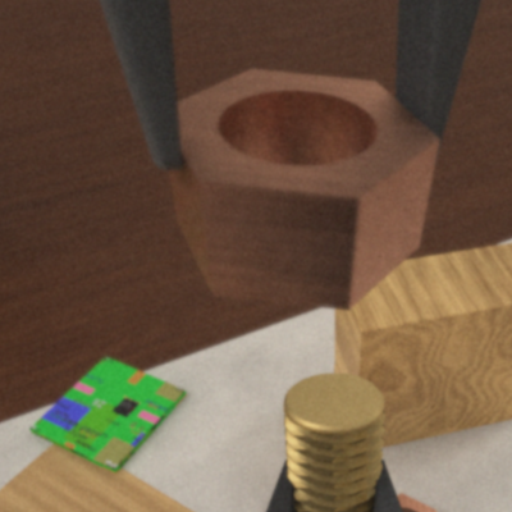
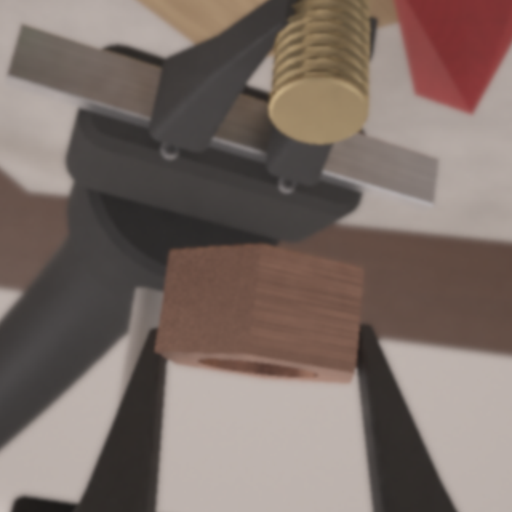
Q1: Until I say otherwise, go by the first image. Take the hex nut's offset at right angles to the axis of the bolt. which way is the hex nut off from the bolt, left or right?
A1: left

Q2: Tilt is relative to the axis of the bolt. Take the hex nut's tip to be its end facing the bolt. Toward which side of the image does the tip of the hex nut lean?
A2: Left

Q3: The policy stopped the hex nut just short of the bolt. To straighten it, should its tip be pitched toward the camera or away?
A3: Its tip should be pitched toward the camera.

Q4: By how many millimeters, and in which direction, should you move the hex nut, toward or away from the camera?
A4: 5.3 mm away from the camera

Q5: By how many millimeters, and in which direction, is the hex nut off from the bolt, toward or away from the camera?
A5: 5.3 mm toward the camera
